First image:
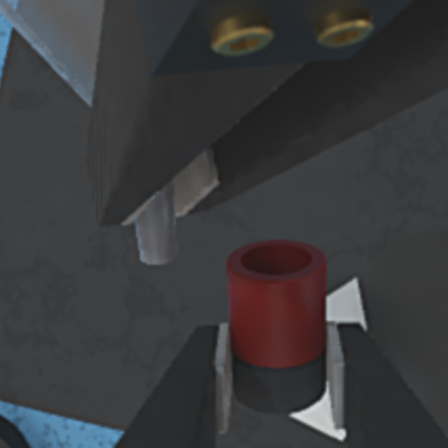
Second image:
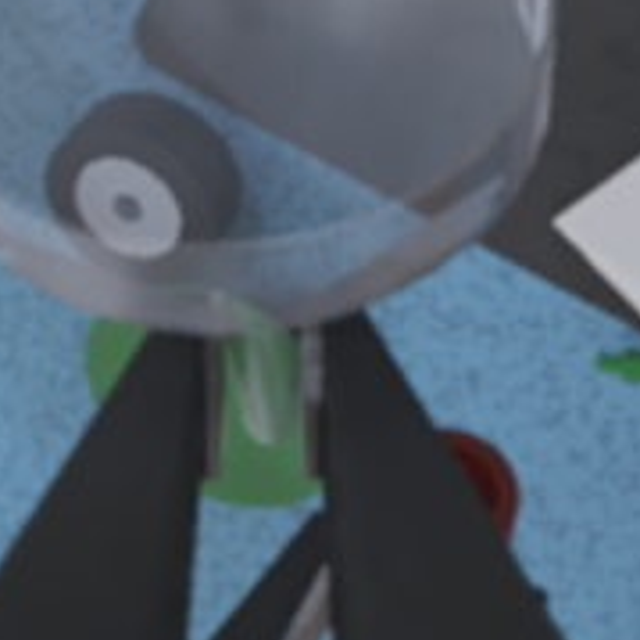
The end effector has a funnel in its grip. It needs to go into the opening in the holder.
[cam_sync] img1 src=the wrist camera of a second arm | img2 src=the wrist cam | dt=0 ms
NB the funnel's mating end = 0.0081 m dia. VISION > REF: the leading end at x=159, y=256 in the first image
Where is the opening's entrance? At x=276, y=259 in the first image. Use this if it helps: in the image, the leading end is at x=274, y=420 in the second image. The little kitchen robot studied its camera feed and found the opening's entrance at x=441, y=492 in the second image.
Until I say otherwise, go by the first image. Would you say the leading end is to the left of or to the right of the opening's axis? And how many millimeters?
left, 20.6 mm

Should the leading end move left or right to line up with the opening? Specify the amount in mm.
right, 20.6 mm

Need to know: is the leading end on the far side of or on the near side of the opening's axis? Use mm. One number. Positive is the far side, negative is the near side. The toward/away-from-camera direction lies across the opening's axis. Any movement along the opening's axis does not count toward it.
2.6

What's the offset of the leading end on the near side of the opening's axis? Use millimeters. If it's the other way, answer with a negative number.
-2.6
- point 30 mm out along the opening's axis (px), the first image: x=271, y=94
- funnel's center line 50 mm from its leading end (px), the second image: x=240, y=118
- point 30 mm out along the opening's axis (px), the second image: x=461, y=337
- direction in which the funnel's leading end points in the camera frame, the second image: [0.07, 0.73, 0.68]
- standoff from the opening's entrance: 0.5 mm
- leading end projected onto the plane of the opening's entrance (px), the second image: x=274, y=422
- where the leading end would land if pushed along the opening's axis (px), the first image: x=159, y=259
